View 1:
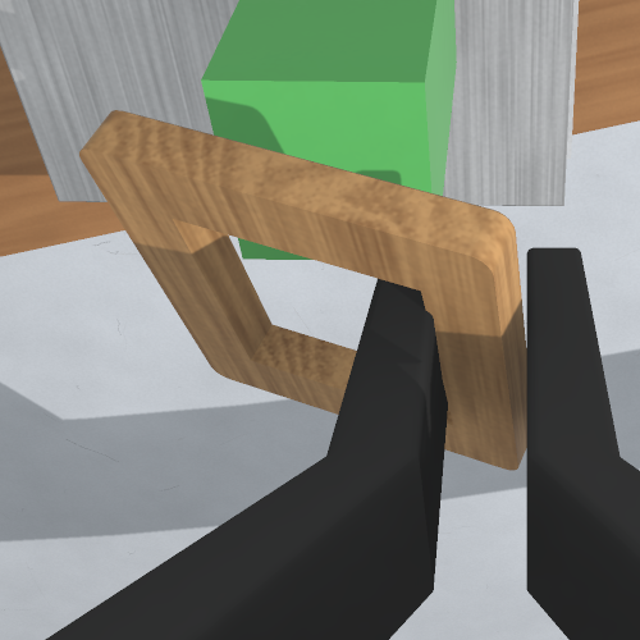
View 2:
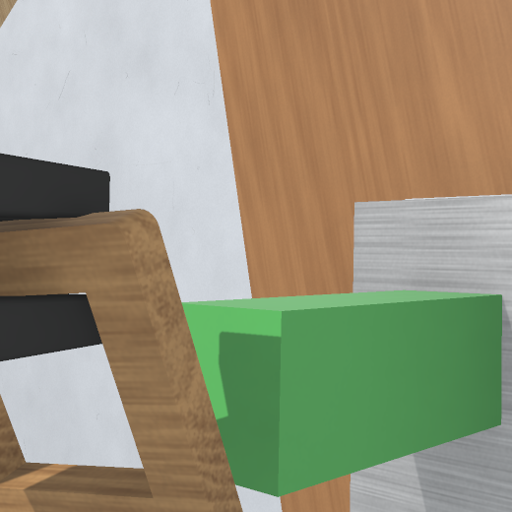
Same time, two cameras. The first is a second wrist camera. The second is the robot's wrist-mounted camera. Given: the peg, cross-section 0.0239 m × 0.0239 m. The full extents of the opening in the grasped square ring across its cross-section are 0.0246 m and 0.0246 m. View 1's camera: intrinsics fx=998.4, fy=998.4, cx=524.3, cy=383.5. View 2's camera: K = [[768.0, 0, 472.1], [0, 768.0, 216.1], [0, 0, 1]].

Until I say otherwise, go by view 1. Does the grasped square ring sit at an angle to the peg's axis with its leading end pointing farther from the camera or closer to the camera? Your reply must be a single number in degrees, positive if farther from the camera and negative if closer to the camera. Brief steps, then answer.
If it were straight, the grasped square ring would be seen about 40° from end-on
It's seen about 63° from end-on
Its back end leans 63 - 40 = 23° farther from the camera, so its leading end points closer to the camera
Answer: -23
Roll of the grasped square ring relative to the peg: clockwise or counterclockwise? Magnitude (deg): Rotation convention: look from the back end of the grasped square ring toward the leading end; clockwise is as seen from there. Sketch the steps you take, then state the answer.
Across its leading end, its midline runs from [180, 241] to [527, 343]
Matched to the peg, that would run from [180, 239] to [527, 344]
So it's rolled about 1° counterclockwise
Answer: counterclockwise, 1°
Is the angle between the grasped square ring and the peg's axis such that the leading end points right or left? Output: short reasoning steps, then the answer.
Leading end at [346, 290]
10 mm back along its center line: [301, 371]
If it were straight, that would be at [333, 358]
The difference has a component of 27.9 px left
At about 10.82 px/mm, that's 27.9 / 10.82 = 2.6 mm
Its back end leans asin(2.6 / 10) = 15° that way, so its leading end points right
Answer: right
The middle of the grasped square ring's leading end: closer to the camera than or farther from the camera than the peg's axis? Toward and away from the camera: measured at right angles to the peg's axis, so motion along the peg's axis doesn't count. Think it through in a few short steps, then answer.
View 1: leading end at [346, 290], peg at [327, 177]
View 2: leading end at [69, 375], peg at [222, 393]
Let g be the gap along the axis, d the offset away from view 1's camera, and s the offset to the right in view 1
s ≈ 4.6 mm
In view 1 it looks 10.2 mm out along the axis: 0.56 g + 0.82 d - 0.03 s = 10.2
In view 2 it looks 16.6 mm out along the axis: 0.81 g - 0.51 d - 0.29 s = 16.6
Solving: g = 21.0 mm, d = -1.8 mm
Answer: closer
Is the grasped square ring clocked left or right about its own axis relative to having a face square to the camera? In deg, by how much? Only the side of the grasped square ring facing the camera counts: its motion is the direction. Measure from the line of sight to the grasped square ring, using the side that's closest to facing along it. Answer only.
left, 27°
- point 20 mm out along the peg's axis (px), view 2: [78, 417]
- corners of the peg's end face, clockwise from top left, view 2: [173, 302], [281, 311], [277, 497], [169, 465]
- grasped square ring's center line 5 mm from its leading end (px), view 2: [34, 398]
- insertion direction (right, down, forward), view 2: [0.58, 0.04, 0.81]
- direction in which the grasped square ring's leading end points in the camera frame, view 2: [0.30, -0.31, 0.90]
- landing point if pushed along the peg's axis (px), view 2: [221, 356]
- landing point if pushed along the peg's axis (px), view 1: [370, 174]
